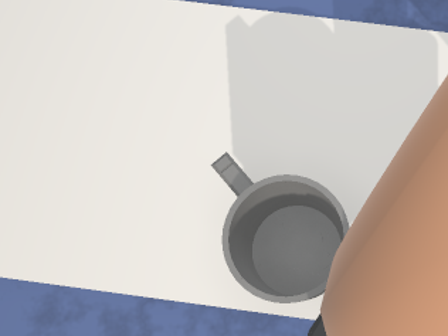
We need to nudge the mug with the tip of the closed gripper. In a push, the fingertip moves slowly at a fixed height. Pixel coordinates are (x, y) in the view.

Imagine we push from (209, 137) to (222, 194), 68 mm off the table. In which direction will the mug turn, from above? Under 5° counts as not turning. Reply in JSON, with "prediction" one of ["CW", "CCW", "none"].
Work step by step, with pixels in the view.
In the view, it goes mostly down.
The center of mass is at (286, 237). Projected to the push's height, it's at (283, 234).
The push's line passes left of the center of mass.
Pushing down, left of the center of mass, turns it counterclockwise.
Answer: {"prediction": "CCW"}
